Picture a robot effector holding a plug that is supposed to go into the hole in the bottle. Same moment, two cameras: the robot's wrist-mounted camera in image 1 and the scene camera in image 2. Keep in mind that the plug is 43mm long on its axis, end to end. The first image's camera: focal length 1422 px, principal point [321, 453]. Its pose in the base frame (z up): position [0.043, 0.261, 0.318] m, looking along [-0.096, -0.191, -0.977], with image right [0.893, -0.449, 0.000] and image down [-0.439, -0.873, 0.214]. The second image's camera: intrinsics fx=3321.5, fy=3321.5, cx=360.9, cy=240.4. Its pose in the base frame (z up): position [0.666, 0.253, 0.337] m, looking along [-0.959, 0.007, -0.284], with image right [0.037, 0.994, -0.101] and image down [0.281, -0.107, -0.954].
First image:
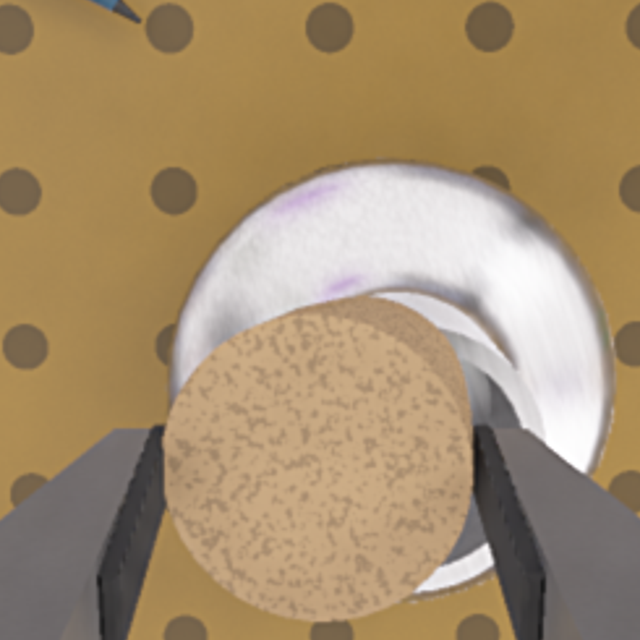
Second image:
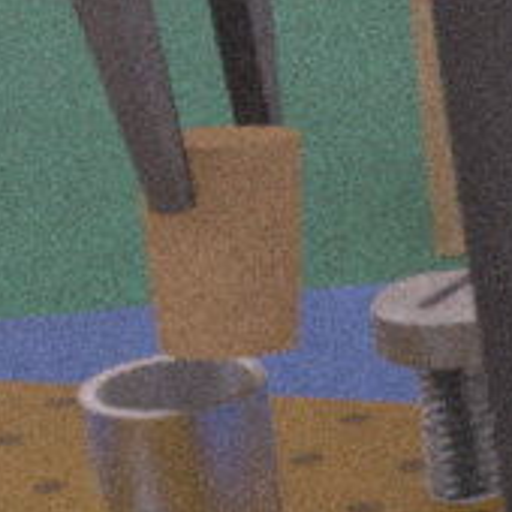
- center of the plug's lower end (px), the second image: [228, 346]

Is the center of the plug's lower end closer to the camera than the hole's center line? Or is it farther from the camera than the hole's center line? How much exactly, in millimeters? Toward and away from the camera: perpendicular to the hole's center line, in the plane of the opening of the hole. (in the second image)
farther, 1.4 mm
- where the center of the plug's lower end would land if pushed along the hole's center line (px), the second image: [232, 374]
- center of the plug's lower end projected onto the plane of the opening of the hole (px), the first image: [361, 392]
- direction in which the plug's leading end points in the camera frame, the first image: [0.15, -0.21, 0.97]
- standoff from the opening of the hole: 6.0 mm
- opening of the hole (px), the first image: [411, 461]
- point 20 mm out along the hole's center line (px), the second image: [161, 289]
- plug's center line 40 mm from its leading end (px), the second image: [219, 149]
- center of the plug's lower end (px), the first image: [362, 399]
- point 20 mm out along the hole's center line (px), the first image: [421, 496]

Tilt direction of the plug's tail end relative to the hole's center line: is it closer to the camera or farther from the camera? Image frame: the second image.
farther

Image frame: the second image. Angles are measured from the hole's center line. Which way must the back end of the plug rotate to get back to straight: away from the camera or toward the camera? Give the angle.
Toward the camera, 7.4°
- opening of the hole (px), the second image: [173, 384]

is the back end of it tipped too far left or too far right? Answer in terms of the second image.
right
